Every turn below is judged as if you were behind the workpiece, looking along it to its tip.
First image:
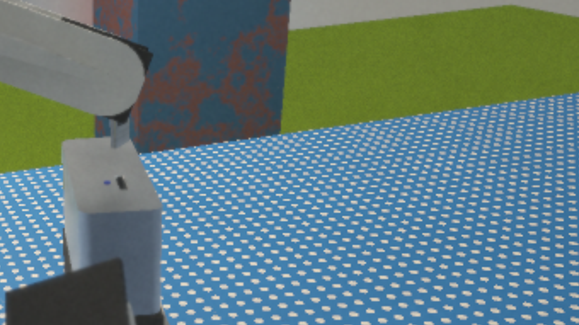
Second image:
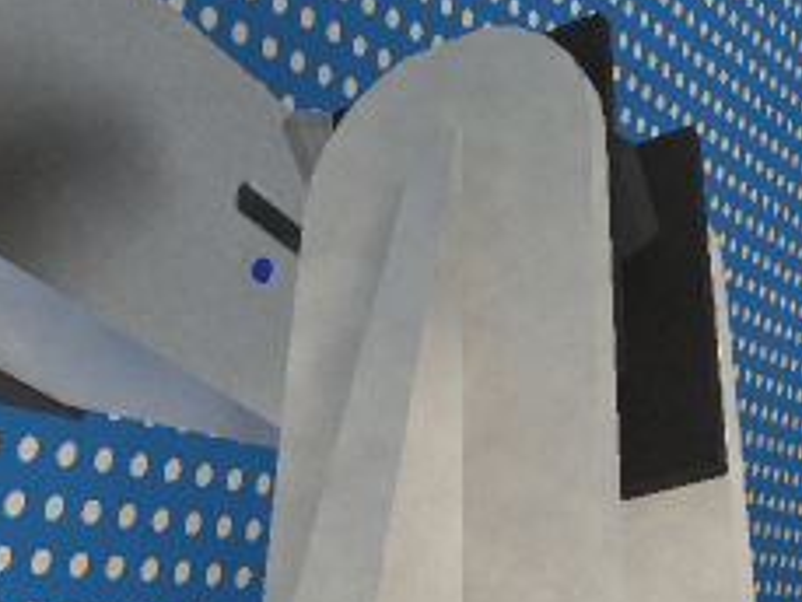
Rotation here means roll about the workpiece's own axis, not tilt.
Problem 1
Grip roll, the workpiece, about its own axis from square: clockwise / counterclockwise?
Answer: clockwise
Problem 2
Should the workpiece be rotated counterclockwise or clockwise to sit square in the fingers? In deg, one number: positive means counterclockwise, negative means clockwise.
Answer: 27
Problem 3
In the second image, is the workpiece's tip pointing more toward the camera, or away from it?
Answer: away
